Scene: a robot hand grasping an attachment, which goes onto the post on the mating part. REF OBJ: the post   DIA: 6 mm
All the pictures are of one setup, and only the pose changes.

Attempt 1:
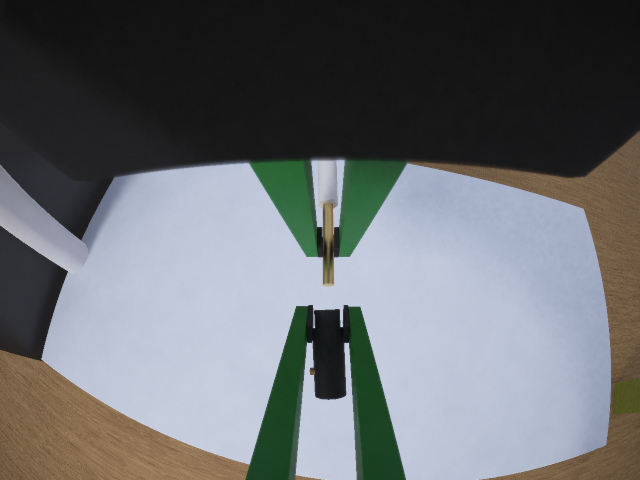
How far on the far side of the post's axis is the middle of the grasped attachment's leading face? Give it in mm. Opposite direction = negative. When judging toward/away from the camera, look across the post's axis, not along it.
-0.9
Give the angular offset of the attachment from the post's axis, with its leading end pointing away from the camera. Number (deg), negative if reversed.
-10
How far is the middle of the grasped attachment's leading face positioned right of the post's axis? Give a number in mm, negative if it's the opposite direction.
-0.8
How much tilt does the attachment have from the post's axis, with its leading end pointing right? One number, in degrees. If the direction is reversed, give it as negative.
-2
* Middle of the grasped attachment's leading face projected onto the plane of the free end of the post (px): [326, 284]
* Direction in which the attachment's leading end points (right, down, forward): [-0.04, -0.97, 0.24]

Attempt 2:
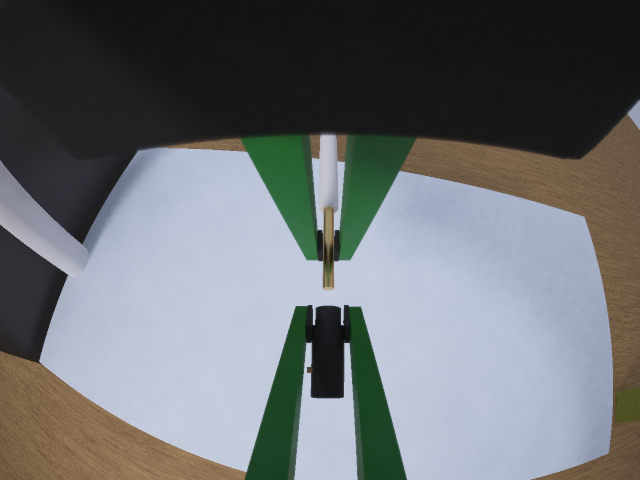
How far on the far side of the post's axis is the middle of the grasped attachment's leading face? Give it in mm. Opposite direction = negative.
0.0
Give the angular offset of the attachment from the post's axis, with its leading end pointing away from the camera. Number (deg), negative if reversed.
0
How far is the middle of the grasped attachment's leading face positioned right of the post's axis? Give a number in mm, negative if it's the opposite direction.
0.0
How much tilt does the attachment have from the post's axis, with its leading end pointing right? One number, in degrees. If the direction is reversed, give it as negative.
0
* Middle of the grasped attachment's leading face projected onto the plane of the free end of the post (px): [328, 288]
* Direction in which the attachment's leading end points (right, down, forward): [0.02, -0.89, 0.45]
